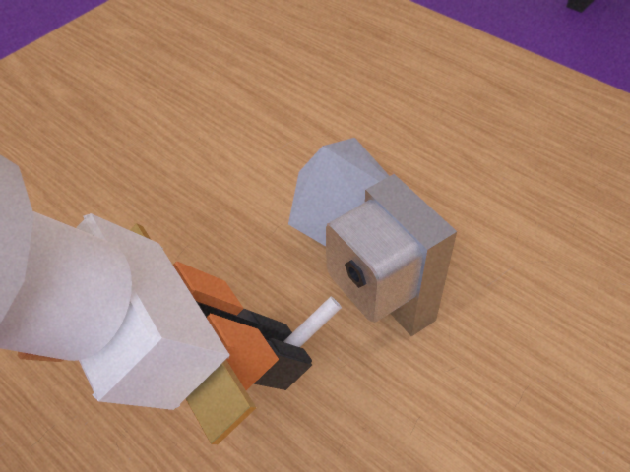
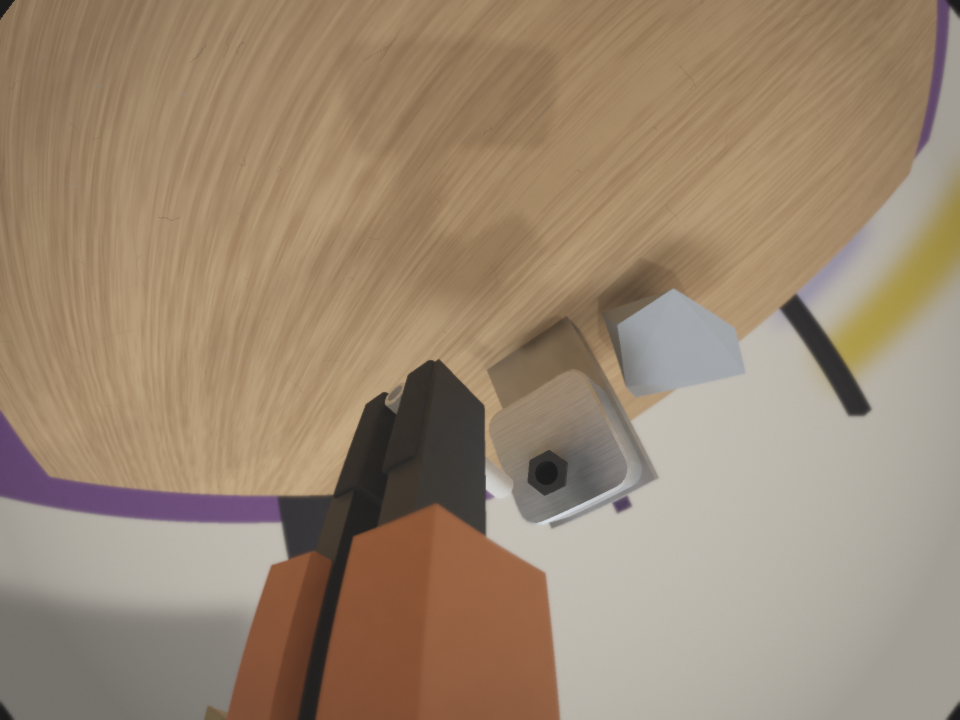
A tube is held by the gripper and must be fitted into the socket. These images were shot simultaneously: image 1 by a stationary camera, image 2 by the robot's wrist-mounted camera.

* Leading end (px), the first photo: (335, 302)
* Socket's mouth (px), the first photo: (354, 274)
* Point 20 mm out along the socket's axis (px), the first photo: (327, 290)
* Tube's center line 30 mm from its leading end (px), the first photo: (299, 336)
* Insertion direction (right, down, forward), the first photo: [0.82, -0.46, 0.34]
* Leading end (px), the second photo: (503, 487)
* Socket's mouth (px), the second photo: (546, 472)
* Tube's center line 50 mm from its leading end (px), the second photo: (411, 408)
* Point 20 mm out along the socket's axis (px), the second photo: (525, 472)
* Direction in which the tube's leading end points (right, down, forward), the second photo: [0.61, 0.67, 0.42]
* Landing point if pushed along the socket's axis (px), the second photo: (527, 486)
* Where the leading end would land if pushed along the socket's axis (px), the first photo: (364, 284)
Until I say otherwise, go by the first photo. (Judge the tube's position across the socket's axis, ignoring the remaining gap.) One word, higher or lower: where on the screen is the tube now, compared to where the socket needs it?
lower
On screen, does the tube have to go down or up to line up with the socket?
Up
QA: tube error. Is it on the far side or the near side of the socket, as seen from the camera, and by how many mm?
Near side, 6.5 mm
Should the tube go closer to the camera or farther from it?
Farther
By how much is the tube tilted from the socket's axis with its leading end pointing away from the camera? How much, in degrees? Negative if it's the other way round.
-29.2
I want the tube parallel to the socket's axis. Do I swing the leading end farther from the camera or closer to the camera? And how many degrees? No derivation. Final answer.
Farther, 29.2°
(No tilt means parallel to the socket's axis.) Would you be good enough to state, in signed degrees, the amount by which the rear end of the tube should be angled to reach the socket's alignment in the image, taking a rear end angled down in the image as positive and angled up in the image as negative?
-12.3°
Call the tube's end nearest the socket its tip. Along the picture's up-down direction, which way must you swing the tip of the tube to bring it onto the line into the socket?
Downward
